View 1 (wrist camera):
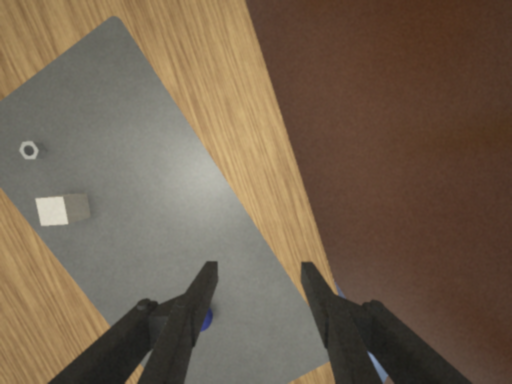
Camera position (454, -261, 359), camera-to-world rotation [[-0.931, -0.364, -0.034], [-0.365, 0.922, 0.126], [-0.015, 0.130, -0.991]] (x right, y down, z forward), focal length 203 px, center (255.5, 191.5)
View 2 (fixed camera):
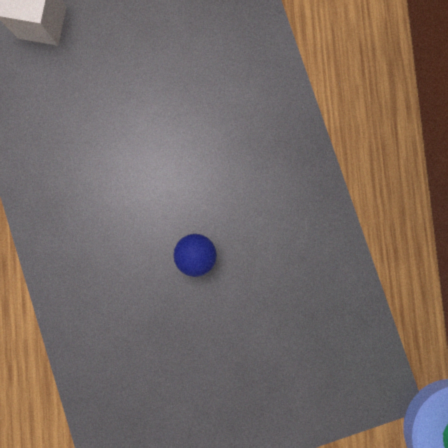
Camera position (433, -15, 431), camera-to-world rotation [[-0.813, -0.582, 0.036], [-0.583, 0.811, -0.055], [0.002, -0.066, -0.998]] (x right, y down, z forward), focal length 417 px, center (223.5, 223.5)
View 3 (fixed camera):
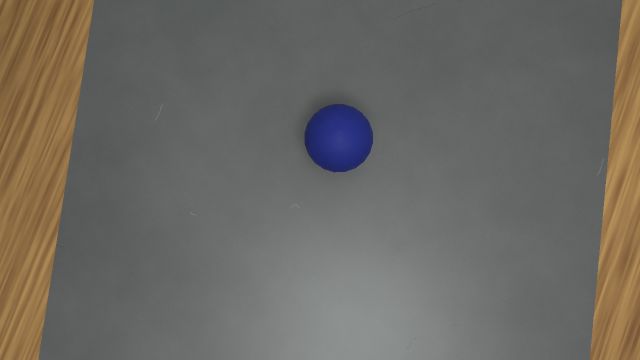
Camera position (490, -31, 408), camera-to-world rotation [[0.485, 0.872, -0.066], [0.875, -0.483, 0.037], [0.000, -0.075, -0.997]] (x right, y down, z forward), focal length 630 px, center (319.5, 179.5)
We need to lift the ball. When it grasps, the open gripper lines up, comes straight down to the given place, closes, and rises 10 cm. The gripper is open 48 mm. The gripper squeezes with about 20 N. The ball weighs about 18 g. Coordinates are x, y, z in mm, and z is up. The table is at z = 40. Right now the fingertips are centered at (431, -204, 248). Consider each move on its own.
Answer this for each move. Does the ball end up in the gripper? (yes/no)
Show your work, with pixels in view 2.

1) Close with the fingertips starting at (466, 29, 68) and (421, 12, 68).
Open fingertips: (162, 270) and (216, 284)
Their height above the table: 28 mm
Way in: clear.
The fingers overlap it by 4 mm from their tips.
They meet a corner or a slope.
That's too steep for friction to hold.
Answer: no

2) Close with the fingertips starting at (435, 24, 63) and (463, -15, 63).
Open fingertips: (195, 286) and (195, 231)
Their height above the table: 23 mm
Way in: clear.
The fingers overlap it by 15 mm from their tips.
Width at the pads: 36 mm
Once gripped, the pads press on it about 10° from head-on.
Weight: about 18 g
Center of mass: (195, 255), 1 mm horizontally from the middle of where it's gripped
The pads can hold that.
Answer: yes

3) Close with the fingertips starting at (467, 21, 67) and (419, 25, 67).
Open fingertips: (167, 263) and (209, 298)
Their height above the table: 27 mm
Way in: clear.
The fingers overlap it by 5 mm from their tips.
They only catch its edge, so the first finger pushes it aside.
Answer: no
